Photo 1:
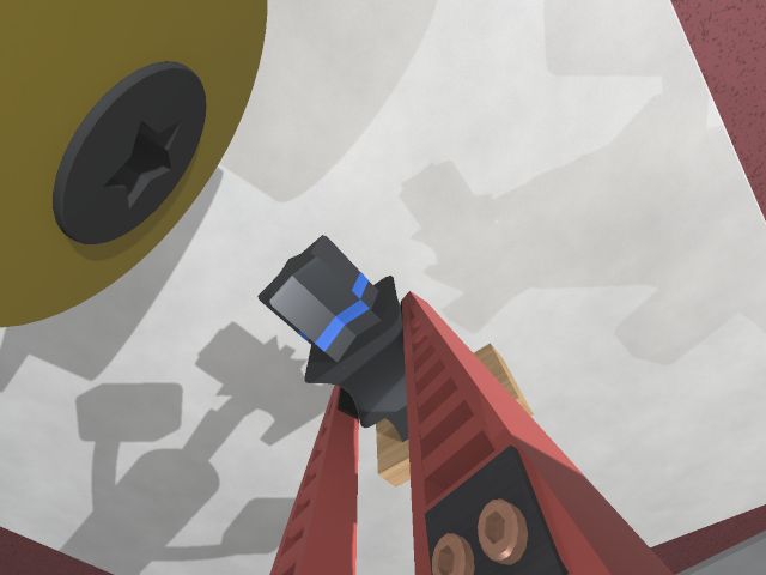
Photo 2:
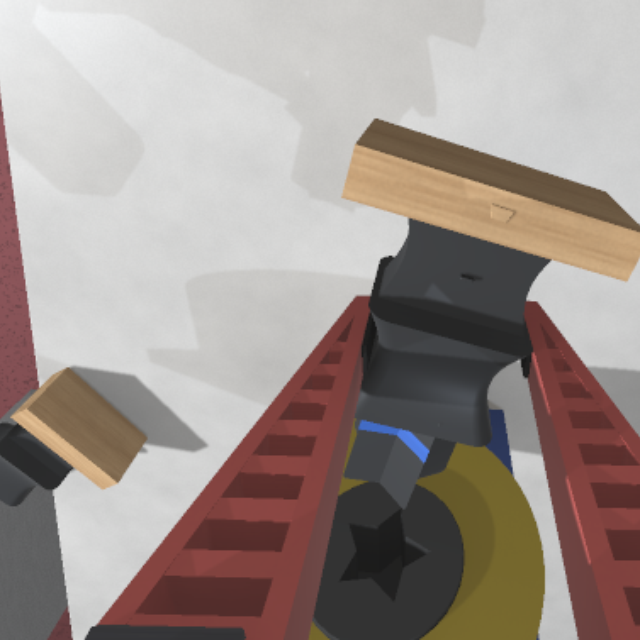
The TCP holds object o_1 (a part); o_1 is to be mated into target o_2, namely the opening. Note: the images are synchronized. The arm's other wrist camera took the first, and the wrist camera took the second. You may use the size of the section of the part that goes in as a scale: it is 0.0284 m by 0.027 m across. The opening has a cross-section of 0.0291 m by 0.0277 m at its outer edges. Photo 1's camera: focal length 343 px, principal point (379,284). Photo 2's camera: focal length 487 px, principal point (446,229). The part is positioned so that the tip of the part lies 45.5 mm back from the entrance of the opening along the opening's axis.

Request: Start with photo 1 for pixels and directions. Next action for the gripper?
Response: Tilt the part's tail end 12 deg toward the top of the picture and 10 deg toward the viewer, pivoting on its tip. Shift the part 4.3 mm toward the top of the picture and 1.4 mm away from the viewer. Then guide it straight in.
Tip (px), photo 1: (290,268)
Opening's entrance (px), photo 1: (147,162)
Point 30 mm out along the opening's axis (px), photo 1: (251,226)
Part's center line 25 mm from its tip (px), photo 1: (347,322)
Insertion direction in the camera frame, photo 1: [-0.82, -0.52, -0.25]
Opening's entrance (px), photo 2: (383,551)
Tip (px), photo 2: (391,461)
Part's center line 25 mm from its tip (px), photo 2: (417,391)
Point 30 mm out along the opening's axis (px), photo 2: (381,488)
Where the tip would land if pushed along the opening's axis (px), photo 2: (392,561)
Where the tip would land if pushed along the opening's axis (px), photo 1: (135,174)

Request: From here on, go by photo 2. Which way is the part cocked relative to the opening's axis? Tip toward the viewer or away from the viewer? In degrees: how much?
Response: 2 deg toward

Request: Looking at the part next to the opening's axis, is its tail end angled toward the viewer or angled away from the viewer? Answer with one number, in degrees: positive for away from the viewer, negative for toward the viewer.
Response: 2

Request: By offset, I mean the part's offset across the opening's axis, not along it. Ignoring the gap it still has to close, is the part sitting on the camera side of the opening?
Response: Yes

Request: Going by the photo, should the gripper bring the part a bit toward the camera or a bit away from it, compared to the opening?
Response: A bit away from the camera, 3.5 mm.
